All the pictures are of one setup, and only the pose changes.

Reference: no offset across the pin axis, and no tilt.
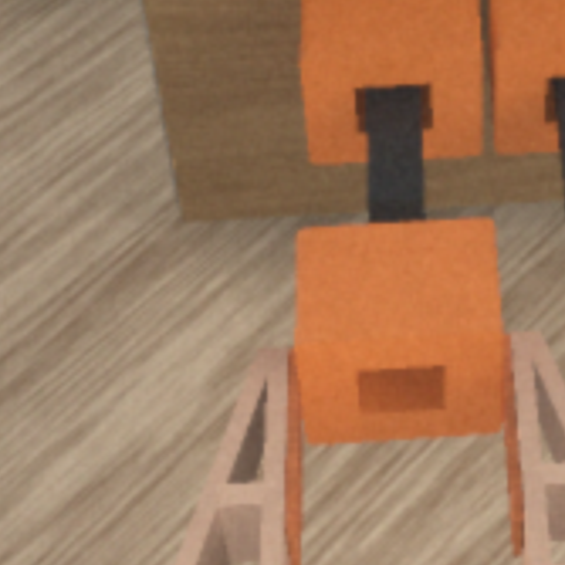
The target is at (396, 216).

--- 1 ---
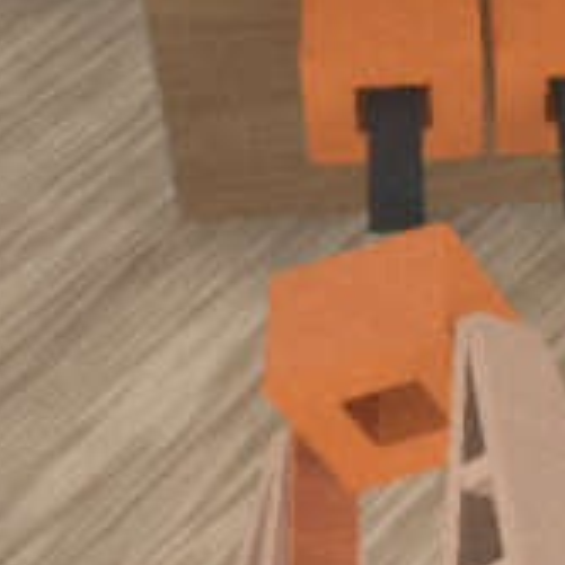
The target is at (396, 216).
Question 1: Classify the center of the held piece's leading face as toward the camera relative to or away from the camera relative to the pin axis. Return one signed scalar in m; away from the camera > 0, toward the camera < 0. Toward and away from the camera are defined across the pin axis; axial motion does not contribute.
-0.0002
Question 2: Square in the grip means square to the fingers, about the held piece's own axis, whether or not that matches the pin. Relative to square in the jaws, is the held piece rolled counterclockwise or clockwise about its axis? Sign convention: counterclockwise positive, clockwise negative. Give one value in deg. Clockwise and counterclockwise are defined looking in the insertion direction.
-26
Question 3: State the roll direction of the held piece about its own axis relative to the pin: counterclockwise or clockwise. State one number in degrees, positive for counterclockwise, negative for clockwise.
25
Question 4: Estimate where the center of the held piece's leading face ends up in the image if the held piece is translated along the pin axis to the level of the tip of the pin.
(397, 215)

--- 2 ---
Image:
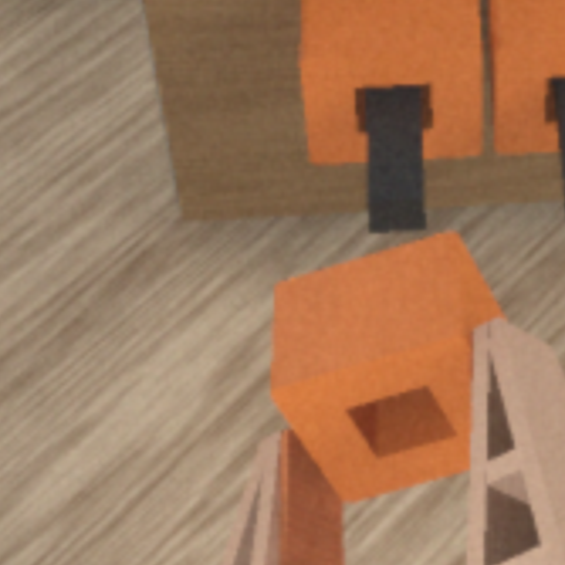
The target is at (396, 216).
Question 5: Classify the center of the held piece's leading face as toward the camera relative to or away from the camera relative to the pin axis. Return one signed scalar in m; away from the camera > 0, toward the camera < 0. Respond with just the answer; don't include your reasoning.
0.0026
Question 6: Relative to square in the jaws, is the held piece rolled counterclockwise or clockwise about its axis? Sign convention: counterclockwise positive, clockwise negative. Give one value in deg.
-22
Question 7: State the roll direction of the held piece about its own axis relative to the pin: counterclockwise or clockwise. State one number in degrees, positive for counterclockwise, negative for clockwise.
19
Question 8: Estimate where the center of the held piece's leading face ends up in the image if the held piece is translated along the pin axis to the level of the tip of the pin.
(396, 226)

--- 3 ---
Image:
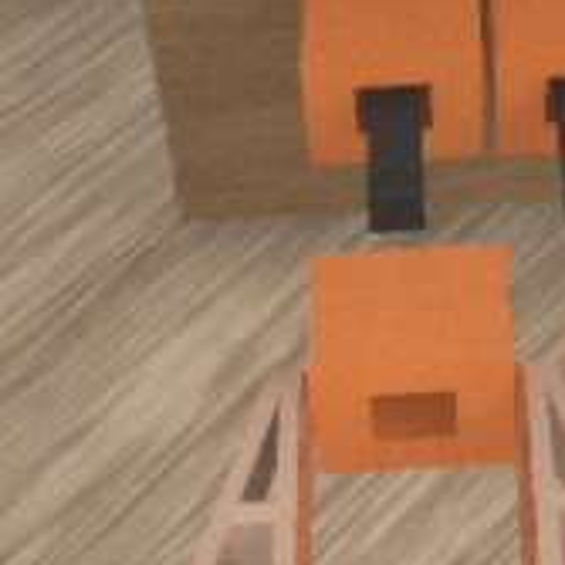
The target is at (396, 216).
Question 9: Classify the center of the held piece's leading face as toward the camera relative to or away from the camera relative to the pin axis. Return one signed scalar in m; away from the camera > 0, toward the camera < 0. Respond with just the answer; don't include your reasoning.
0.0046
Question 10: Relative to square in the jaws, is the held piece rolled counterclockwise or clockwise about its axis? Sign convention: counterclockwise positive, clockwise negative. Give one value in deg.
2
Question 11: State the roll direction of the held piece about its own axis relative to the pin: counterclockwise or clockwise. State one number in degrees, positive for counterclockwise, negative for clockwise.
1
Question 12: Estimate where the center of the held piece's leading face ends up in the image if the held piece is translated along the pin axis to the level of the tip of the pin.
(409, 232)

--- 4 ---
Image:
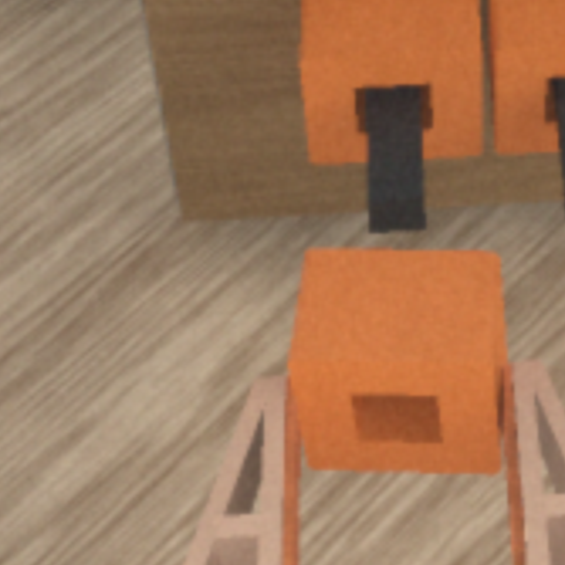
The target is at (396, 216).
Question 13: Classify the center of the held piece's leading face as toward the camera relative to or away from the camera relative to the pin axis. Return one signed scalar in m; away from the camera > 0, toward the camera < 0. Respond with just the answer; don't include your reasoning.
0.0043
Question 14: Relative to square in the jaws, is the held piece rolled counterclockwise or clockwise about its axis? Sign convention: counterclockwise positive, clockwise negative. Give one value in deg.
3
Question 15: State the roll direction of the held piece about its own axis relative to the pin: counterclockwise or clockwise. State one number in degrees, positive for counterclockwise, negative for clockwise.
3
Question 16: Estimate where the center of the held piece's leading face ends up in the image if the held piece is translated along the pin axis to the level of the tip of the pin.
(406, 231)

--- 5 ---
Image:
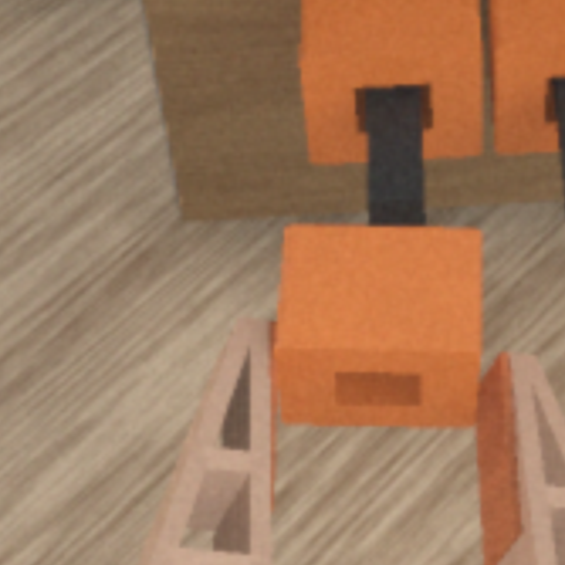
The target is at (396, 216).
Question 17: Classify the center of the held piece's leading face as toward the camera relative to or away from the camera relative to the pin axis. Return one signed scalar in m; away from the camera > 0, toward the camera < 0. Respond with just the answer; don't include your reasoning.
0.0001
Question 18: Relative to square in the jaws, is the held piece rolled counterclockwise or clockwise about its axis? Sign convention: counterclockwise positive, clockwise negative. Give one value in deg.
19
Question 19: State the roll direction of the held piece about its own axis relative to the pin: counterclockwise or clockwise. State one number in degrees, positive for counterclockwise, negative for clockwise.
-2
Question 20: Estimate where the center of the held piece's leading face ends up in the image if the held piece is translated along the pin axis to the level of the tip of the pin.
(382, 217)

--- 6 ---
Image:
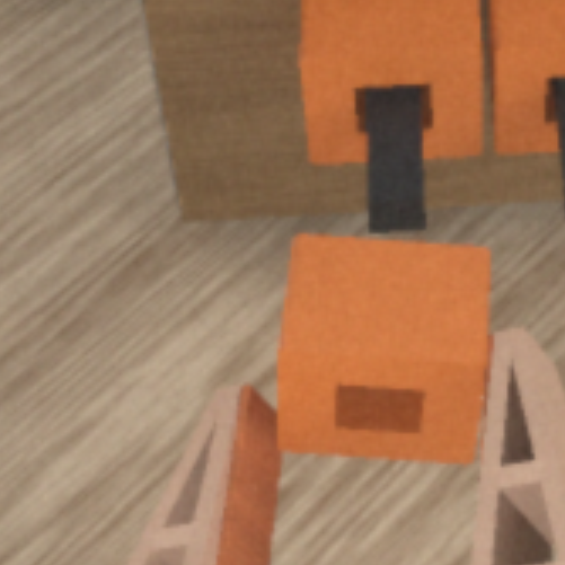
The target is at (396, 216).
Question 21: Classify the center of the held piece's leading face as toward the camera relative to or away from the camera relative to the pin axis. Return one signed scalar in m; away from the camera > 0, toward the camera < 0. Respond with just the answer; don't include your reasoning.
0.0003
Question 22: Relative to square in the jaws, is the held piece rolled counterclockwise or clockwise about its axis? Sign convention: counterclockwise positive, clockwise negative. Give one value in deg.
-28
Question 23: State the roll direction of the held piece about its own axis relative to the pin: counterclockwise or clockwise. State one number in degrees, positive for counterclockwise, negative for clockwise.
-4
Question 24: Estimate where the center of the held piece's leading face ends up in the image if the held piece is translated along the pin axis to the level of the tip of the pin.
(387, 217)

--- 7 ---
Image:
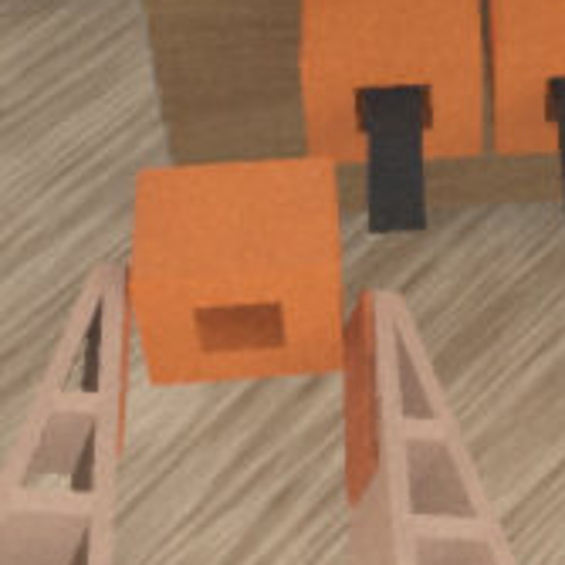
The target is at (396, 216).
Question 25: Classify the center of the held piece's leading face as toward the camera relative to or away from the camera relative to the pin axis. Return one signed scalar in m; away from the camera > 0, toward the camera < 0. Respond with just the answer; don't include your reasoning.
-0.0032
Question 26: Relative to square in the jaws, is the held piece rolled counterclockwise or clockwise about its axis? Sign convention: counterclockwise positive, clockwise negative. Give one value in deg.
18
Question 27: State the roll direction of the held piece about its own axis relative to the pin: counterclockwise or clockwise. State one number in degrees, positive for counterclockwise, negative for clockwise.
0
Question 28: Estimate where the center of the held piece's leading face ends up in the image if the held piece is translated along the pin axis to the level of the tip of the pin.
(243, 207)
